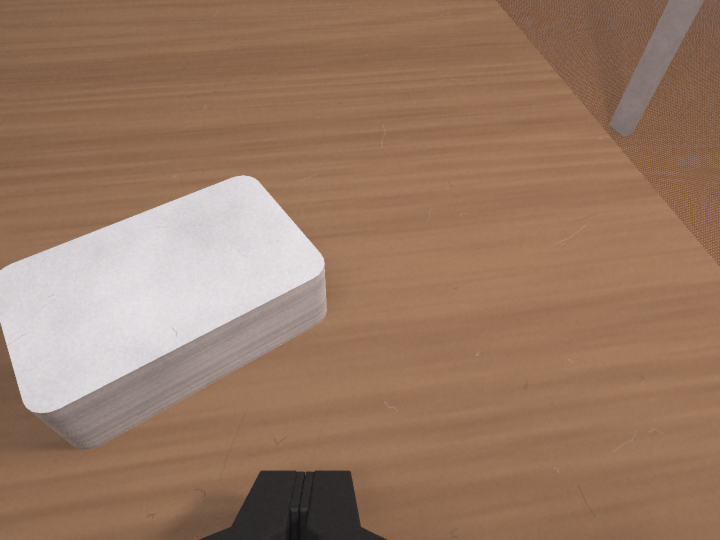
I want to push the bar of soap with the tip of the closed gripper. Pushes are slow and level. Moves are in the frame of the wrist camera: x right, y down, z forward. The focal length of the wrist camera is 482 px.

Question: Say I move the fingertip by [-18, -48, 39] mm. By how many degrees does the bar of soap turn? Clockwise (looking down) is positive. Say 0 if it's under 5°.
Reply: -22

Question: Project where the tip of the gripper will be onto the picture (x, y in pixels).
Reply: [264, 303]

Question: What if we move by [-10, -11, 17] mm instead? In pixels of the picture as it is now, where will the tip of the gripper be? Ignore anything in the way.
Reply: [276, 441]

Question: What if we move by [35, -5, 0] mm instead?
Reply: [450, 489]

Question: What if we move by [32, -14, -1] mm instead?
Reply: [436, 456]
